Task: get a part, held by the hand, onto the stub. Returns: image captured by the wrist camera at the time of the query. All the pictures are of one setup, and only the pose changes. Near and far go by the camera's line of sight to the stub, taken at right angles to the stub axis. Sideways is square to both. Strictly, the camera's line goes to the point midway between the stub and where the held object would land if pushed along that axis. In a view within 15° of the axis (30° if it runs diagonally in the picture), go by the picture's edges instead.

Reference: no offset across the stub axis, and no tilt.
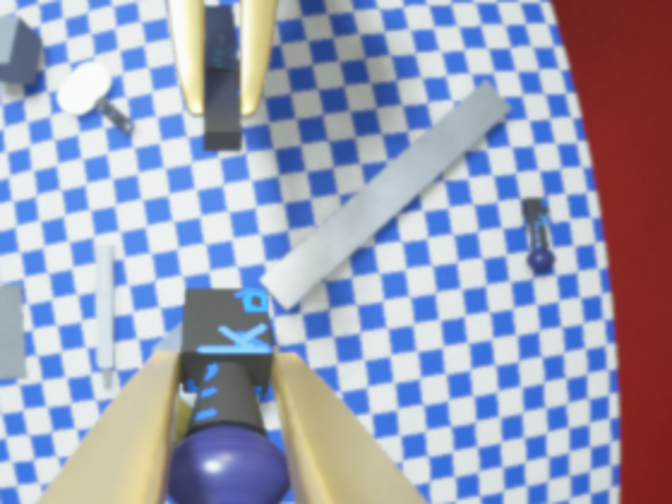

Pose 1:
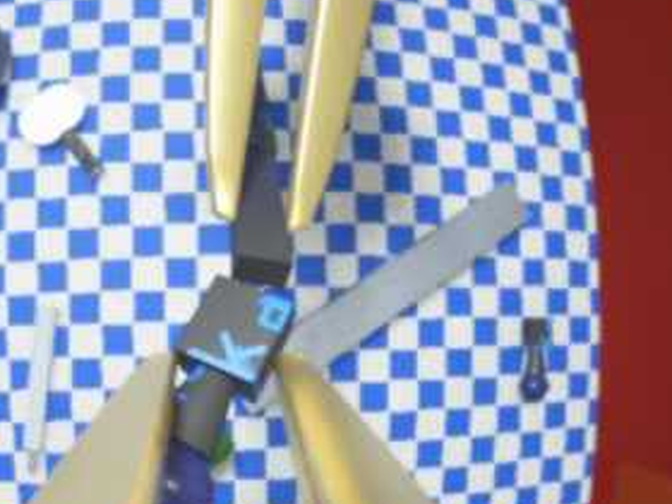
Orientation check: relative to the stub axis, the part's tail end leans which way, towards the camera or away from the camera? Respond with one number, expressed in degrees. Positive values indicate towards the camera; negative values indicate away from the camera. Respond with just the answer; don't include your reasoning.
-19

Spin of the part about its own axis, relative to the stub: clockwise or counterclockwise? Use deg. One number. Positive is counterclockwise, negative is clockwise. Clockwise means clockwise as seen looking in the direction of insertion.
11

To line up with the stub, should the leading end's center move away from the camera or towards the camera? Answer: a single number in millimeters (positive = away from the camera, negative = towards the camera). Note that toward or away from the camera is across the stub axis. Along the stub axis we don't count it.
-1
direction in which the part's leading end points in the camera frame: [0.46, -0.82, 0.34]

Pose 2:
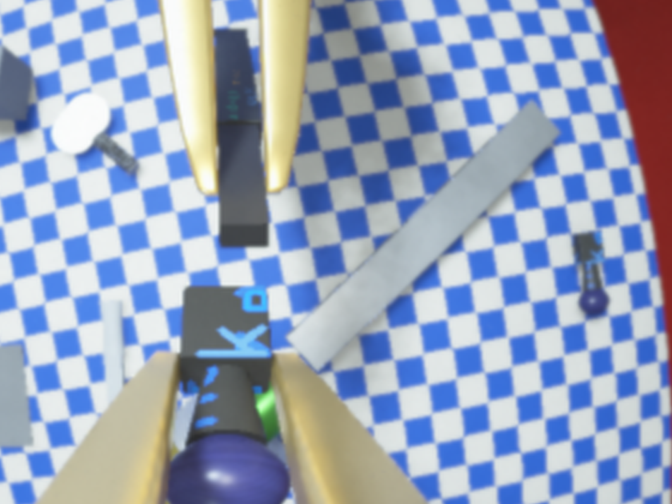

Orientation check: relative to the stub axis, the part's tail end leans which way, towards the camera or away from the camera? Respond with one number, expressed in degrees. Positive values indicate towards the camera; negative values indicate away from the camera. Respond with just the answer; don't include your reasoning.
-6

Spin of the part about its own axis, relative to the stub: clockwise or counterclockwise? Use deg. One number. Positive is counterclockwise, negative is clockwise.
-1

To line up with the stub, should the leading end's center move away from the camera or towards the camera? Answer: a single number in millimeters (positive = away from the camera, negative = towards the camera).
-1
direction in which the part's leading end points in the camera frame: [0.01, -0.79, 0.62]

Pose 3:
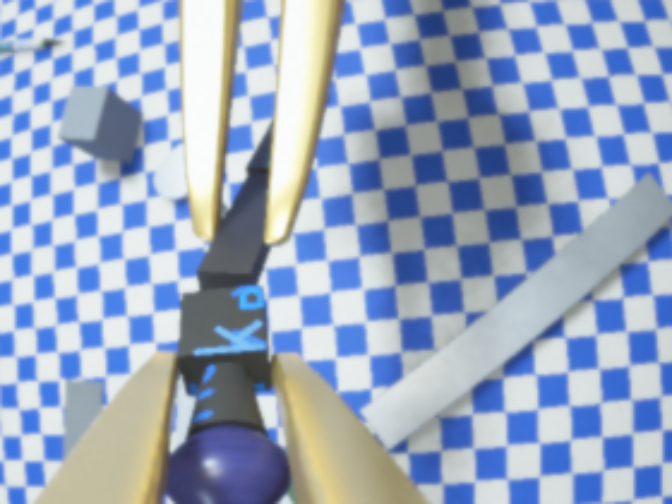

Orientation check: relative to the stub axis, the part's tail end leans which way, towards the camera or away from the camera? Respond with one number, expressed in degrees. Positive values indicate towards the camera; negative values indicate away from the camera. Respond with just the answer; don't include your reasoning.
0

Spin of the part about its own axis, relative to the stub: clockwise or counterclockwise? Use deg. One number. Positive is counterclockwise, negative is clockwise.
0

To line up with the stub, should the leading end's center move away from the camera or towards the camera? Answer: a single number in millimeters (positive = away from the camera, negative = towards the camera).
0
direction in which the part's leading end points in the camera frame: [0.01, -0.72, 0.69]

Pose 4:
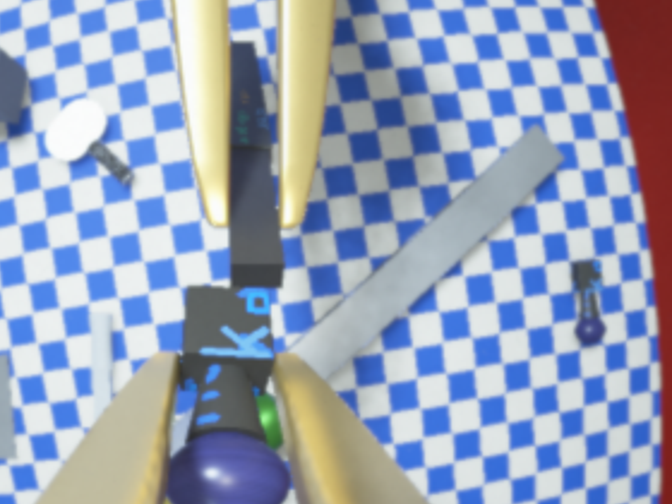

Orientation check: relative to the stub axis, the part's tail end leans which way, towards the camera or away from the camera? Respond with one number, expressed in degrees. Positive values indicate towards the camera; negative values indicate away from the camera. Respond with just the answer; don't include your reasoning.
-4

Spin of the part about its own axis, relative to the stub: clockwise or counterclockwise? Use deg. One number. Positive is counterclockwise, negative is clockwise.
-5
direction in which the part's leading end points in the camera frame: [0.01, -0.77, 0.64]

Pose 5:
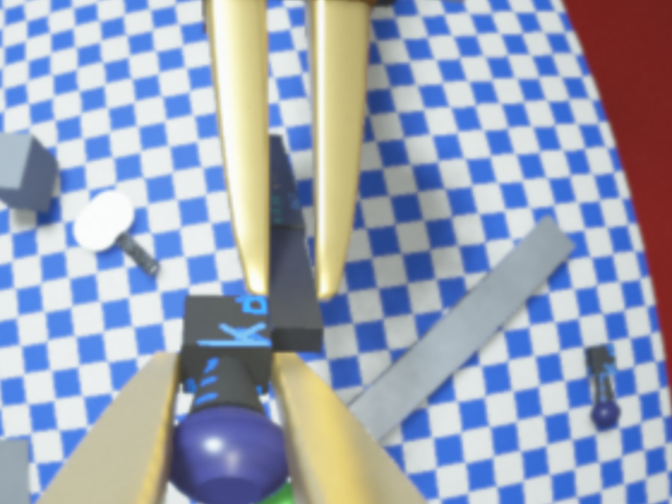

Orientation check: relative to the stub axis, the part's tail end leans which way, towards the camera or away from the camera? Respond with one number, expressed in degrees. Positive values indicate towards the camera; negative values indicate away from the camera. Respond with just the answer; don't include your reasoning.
0

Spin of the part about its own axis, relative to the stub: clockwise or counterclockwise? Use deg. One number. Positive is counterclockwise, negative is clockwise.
0

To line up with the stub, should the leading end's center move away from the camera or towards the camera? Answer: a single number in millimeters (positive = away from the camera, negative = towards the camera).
10
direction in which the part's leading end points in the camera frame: [0.01, -0.59, 0.81]

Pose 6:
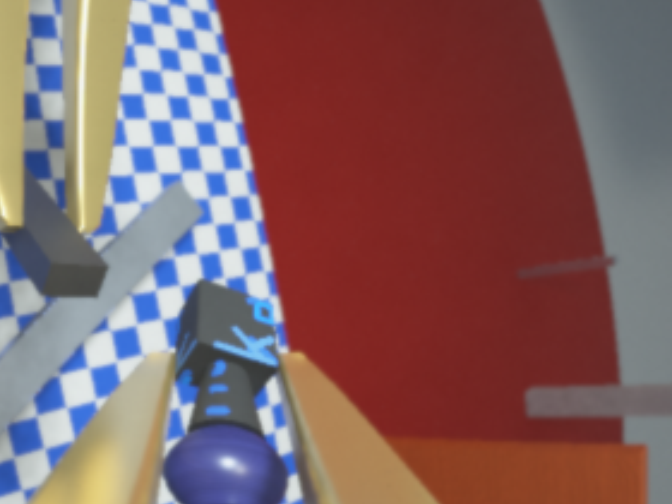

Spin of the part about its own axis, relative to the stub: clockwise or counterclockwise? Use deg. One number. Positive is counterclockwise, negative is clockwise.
3

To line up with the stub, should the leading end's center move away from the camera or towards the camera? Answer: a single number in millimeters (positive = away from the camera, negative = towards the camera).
-27
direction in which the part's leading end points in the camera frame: [0.01, -0.72, 0.69]
